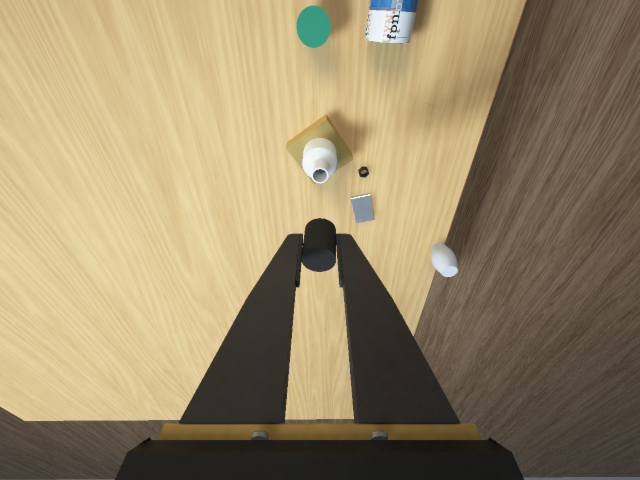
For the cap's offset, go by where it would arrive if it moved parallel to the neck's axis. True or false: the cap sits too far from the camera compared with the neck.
True
